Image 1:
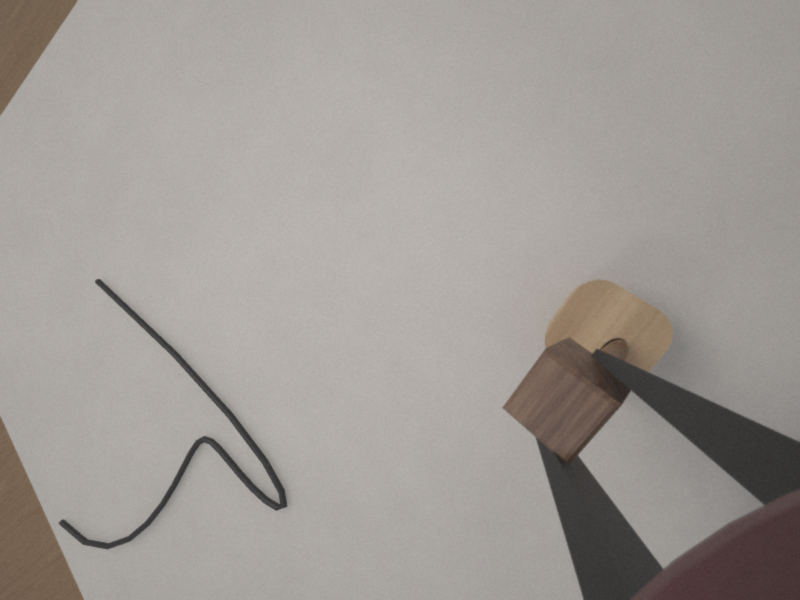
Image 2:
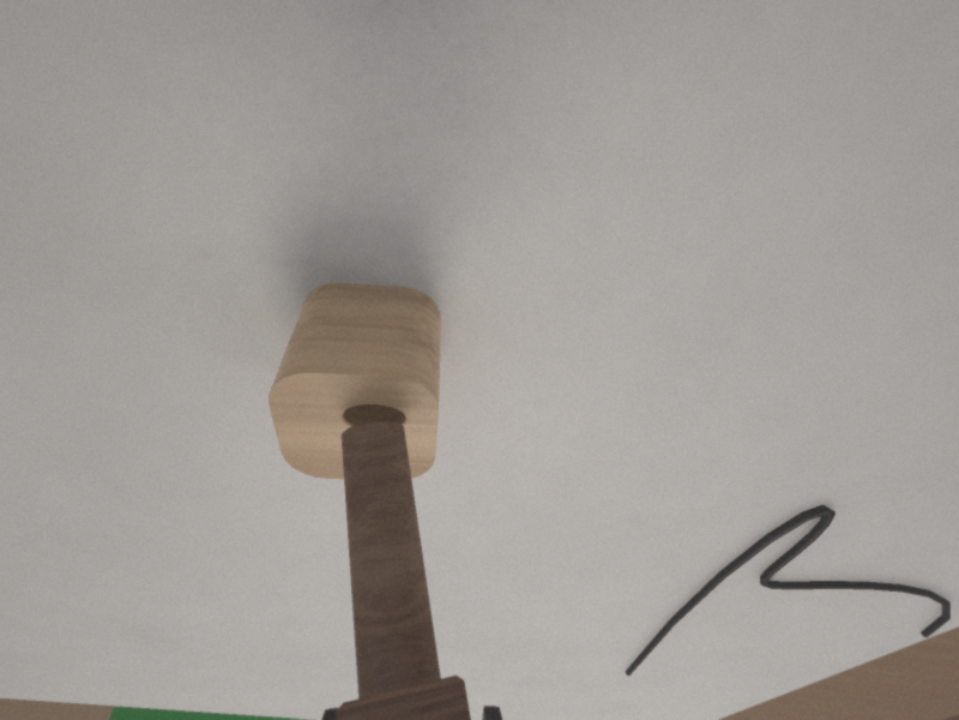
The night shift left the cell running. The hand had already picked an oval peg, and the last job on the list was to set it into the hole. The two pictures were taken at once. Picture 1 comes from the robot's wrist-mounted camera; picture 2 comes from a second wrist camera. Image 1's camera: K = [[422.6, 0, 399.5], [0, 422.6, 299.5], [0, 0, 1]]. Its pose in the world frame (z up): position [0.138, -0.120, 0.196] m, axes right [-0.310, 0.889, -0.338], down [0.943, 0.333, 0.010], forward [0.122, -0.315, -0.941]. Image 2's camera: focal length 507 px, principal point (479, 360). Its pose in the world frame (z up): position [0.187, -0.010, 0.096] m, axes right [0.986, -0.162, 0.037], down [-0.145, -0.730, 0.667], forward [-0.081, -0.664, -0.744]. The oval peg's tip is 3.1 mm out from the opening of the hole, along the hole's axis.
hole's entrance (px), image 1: (611, 354)
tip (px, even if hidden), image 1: (613, 355)
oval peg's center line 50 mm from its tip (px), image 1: (580, 385)
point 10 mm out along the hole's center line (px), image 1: (615, 358)
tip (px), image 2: (372, 428)
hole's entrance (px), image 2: (374, 418)
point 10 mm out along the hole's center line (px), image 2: (369, 453)
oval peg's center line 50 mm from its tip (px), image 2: (400, 687)
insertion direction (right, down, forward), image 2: [-0.04, -0.67, 0.74]
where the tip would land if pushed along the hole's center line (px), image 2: (374, 418)
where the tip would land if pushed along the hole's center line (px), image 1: (611, 354)

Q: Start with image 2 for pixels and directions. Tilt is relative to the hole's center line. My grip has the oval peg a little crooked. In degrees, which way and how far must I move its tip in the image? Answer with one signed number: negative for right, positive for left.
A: -13°

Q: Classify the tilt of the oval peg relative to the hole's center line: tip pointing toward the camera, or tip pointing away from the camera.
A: toward

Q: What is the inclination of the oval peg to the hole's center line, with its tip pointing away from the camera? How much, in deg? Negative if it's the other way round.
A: -10

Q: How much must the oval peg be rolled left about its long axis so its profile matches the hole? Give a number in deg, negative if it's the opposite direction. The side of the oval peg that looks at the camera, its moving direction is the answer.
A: 0

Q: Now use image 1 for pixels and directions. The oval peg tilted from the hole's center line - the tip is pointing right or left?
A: right

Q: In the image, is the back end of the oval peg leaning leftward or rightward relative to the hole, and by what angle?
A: Leftward, 16°
